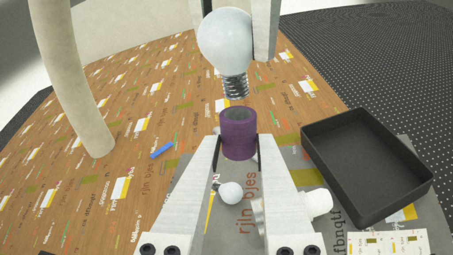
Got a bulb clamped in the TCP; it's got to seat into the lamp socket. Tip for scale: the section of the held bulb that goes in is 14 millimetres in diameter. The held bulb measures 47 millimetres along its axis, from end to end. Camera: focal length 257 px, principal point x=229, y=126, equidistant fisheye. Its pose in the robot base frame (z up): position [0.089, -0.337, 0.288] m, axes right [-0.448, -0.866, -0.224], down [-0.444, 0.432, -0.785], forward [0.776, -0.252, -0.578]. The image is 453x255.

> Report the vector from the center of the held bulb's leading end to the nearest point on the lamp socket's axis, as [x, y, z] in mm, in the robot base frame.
[1.0, -0.5, -0.1]
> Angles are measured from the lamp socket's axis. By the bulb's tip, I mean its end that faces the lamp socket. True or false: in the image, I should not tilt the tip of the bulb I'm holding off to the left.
False
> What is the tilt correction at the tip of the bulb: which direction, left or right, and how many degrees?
Left, 5°
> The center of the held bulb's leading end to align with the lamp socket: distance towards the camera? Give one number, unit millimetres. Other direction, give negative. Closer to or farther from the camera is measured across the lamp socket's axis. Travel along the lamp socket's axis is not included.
-1.1
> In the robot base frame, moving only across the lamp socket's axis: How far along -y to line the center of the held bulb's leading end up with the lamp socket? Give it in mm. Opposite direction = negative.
0.5
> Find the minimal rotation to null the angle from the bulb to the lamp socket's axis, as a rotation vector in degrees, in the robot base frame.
[4, -3, -1]
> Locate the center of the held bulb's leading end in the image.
x=237, y=95
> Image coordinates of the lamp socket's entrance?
x=237, y=113
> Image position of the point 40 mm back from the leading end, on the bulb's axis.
x=226, y=21
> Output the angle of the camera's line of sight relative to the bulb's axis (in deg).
67 deg
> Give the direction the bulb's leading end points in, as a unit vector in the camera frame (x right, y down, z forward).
[0.14, 0.86, 0.49]
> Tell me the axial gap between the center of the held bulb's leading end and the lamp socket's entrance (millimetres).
11.9 mm
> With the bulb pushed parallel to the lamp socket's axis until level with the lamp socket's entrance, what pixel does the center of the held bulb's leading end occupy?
x=237, y=114
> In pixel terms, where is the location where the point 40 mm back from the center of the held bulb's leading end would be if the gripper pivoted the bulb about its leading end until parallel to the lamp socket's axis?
x=233, y=21
